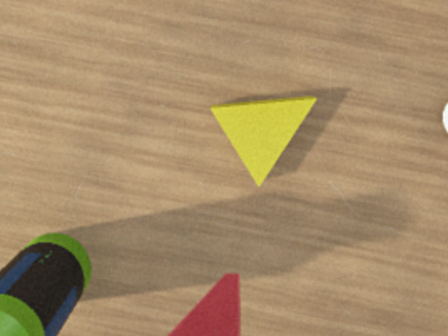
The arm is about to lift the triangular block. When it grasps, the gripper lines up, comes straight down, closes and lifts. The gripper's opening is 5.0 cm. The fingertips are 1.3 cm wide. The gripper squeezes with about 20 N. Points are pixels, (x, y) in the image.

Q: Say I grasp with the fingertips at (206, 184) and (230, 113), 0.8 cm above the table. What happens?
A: A finger hits the triangular block on the way in.
